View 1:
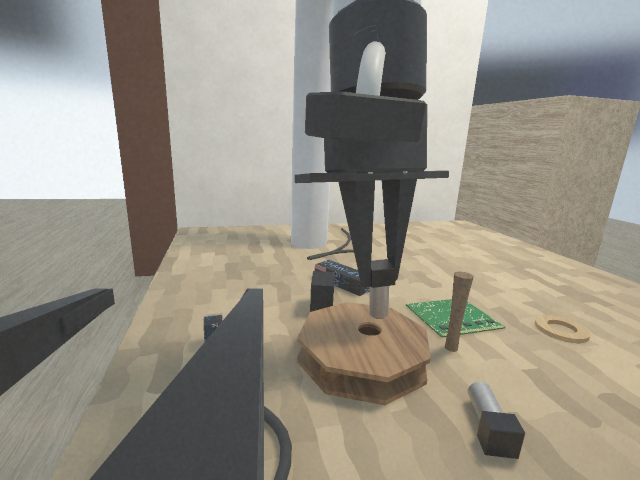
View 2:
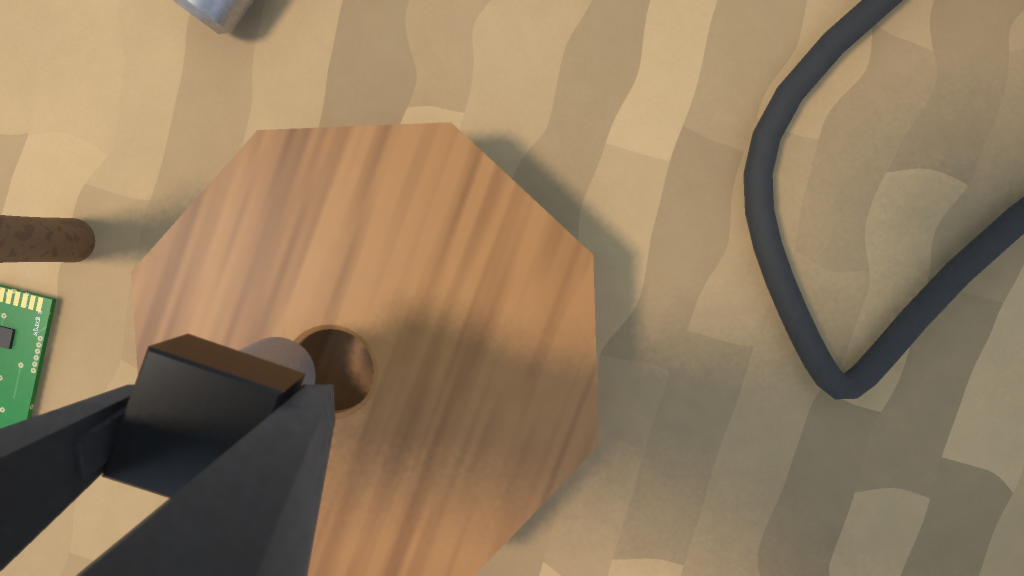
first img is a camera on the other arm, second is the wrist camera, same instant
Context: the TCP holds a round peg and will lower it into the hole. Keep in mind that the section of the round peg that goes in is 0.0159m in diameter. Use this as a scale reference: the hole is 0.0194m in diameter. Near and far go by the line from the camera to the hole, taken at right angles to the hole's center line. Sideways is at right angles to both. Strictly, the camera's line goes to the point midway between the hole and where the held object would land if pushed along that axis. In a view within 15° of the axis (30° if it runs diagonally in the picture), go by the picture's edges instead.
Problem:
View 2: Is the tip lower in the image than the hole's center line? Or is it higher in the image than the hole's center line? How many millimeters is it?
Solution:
higher, 5.4 mm
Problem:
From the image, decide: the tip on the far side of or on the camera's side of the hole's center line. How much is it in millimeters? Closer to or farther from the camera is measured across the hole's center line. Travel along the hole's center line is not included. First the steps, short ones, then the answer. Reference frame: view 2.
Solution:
View 2: tip at (278, 373), hole at (329, 372)
View 1: tip at (378, 315), hole at (369, 328)
Let g be the gap along the axis, d the offset away from view 2's camera, and s the offset downward in view 2
s ≈ -5.4 mm
In view 2 it looks 8.6 mm out along the axis: 0.32 g + 0.95 d + 0.05 s = 8.6
In view 1 it looks 11.9 mm out along the axis: 0.86 g + 0.48 d + 0.16 s = 11.9
Solving: g = 11.9 mm, d = 5.3 mm
Answer: far side, 5.3 mm
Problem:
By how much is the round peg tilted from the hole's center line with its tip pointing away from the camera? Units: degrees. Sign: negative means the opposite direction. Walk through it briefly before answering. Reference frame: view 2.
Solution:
Tip at (278, 373)
30 mm back along its center line: (231, 406)
If it were straight, that would be at (214, 407)
The difference has a component of 14.9 px towards the camera
At about 5.99 px/mm, that's 14.9 / 5.99 = 2.5 mm
Its rear end leans asin(2.5 / 30) = 5° that way, so its tip points away from the camera
Answer: 5
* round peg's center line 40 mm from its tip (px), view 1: (379, 272)
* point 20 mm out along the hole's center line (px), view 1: (371, 307)
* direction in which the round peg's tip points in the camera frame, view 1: [0.04, 0.94, 0.33]
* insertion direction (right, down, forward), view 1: [-0.04, 0.96, 0.29]
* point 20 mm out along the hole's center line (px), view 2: (301, 390)
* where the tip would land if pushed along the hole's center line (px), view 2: (296, 364)
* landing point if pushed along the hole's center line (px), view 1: (377, 327)
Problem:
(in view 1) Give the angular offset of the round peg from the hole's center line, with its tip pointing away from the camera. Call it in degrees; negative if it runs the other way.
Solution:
4
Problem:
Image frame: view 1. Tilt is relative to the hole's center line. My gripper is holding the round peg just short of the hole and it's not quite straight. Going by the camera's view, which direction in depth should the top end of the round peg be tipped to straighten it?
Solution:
Away from the camera
